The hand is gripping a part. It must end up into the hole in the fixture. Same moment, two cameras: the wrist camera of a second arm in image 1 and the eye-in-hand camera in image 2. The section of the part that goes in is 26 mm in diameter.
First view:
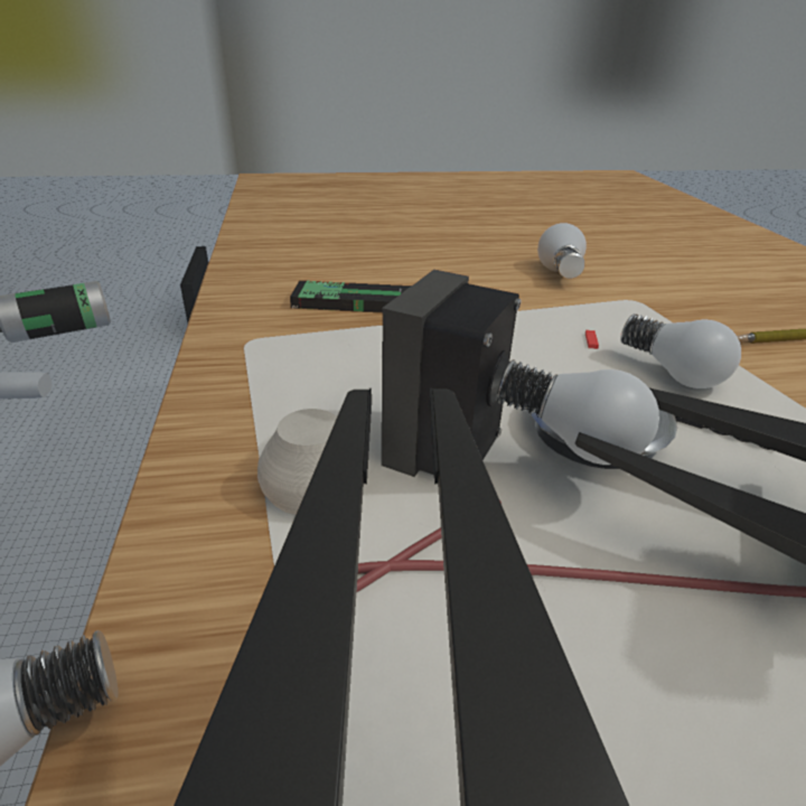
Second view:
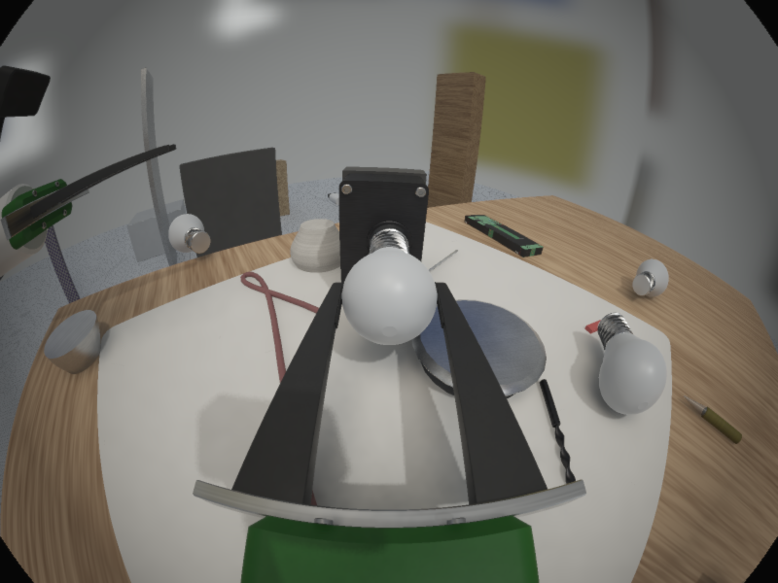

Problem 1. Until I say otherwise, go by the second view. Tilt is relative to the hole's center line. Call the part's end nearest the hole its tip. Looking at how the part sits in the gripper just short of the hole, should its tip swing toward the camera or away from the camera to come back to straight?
Its tip should swing 5.6° away from the camera.

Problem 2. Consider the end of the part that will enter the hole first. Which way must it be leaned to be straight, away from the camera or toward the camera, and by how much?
Away from the camera, 5.6°
